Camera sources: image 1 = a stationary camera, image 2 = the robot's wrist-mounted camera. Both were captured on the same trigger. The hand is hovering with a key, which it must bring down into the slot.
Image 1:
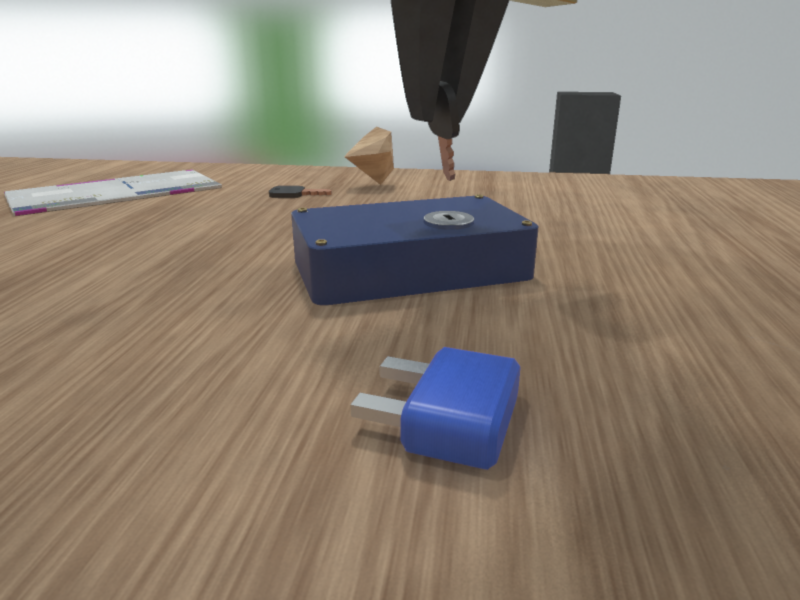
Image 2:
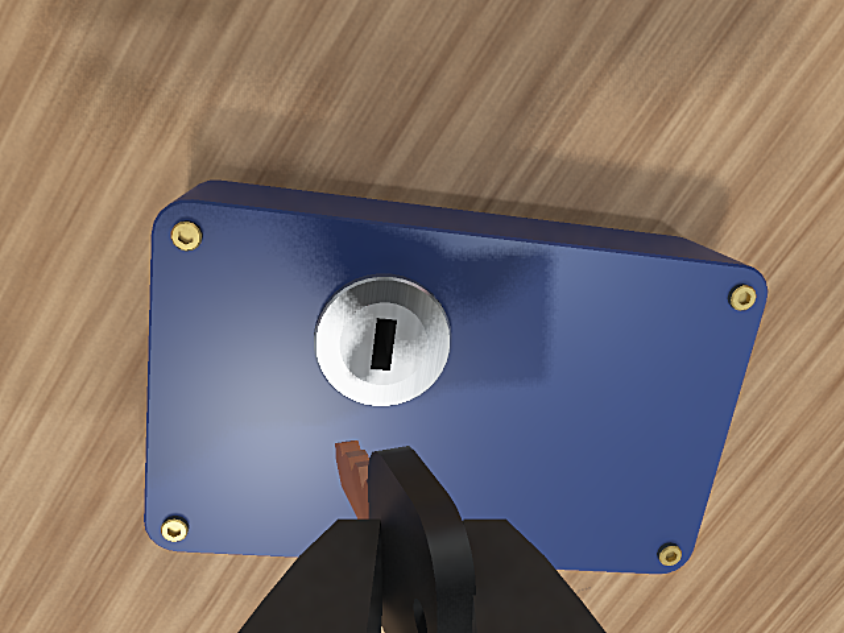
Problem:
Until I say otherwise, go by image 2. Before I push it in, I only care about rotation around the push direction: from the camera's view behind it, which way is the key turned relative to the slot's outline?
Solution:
Counterclockwise
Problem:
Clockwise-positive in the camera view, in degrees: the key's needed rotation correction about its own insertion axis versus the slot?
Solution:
8°
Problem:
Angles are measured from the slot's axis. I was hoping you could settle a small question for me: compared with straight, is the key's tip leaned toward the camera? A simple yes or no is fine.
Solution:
No
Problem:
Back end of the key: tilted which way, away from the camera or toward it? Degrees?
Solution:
Toward the camera, 3°
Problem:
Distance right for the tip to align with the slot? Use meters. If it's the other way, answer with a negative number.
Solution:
+0.0073
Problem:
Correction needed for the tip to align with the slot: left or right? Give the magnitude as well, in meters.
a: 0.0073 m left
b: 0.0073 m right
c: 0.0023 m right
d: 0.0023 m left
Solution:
b
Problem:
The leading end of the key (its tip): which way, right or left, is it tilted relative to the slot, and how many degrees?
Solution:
Left, 13°
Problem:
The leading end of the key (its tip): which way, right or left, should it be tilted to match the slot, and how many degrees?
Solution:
Right, 13°
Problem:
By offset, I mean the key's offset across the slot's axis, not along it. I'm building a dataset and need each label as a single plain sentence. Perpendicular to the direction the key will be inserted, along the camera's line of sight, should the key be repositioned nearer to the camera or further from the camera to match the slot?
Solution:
It should be repositioned nearer to the camera.
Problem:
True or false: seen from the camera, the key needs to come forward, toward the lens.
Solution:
True
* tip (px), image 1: (451, 179)
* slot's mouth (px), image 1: (448, 217)
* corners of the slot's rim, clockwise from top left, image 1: (441, 214), (448, 214), (456, 219), (449, 220)
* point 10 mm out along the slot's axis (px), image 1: (449, 195)
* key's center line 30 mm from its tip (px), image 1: (441, 114)
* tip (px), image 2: (344, 449)
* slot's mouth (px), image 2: (383, 344)
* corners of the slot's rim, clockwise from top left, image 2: (376, 317), (397, 319), (390, 370), (370, 369)
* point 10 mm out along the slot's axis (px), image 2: (387, 367)
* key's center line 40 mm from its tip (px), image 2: (441, 620)
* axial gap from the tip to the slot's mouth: 0.0144 m
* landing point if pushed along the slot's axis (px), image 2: (344, 407)
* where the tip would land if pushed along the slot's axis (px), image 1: (450, 209)
